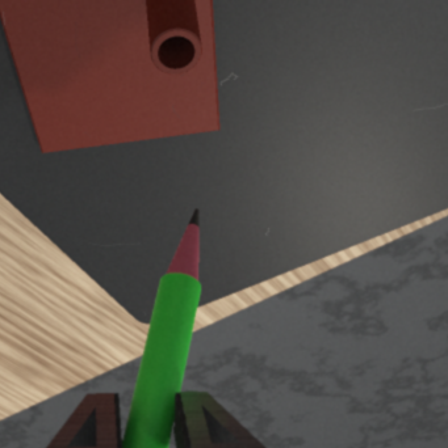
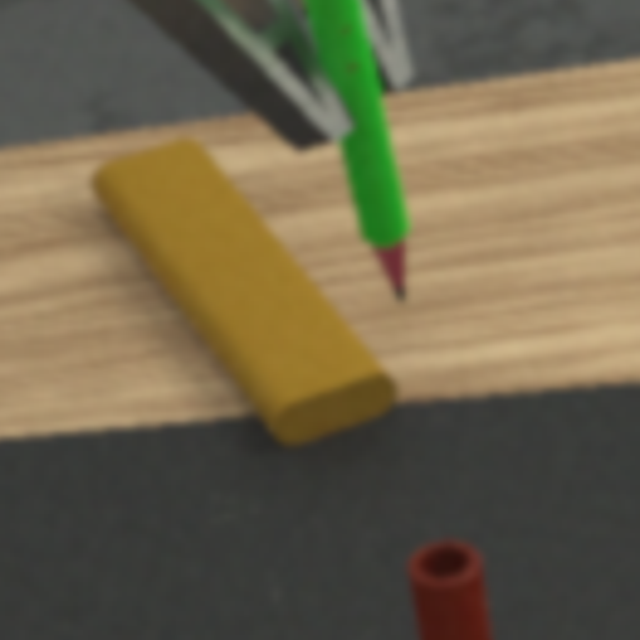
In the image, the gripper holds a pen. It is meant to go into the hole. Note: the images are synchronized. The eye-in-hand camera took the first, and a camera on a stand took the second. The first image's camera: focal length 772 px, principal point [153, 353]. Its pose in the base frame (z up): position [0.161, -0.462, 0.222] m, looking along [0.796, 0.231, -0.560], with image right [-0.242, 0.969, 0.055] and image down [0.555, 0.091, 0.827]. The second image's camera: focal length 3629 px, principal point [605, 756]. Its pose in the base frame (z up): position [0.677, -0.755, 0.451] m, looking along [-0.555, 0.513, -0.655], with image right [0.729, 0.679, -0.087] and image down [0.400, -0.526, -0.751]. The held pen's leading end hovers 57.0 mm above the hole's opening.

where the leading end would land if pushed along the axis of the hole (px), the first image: [177, 49]
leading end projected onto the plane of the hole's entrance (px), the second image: [440, 559]
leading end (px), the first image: [197, 209]
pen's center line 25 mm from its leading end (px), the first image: [175, 308]

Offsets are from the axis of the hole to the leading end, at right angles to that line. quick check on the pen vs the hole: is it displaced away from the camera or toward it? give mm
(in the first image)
toward the camera, 1 mm

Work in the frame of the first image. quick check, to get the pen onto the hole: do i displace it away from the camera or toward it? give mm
away from the camera, 1 mm
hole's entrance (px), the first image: [176, 52]
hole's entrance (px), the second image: [444, 562]
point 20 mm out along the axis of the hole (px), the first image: [182, 102]

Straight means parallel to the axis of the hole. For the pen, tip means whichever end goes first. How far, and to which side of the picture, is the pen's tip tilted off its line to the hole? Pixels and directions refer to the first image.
15.4° to the right

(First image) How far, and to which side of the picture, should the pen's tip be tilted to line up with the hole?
15.4° to the left
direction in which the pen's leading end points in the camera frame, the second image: [0.10, 0.54, 0.84]
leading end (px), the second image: [401, 301]
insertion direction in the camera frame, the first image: [-0.06, -0.83, 0.56]
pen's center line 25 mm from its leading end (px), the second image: [379, 205]
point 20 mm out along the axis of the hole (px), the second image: [431, 474]

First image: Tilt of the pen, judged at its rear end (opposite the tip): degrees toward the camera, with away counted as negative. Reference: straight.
-5.1°

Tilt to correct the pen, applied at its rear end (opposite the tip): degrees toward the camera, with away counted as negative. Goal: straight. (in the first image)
5.1°

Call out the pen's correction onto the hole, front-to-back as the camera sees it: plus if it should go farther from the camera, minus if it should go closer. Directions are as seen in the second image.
-1 mm
